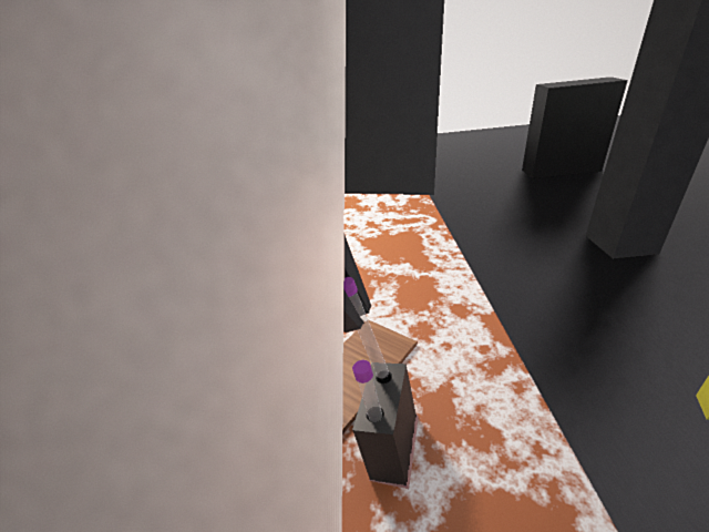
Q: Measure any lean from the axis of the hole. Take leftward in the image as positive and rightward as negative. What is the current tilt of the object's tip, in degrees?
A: -6.6°

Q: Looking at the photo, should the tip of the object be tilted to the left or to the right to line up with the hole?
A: To the left.

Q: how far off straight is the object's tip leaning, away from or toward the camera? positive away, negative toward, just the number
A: -3.9°
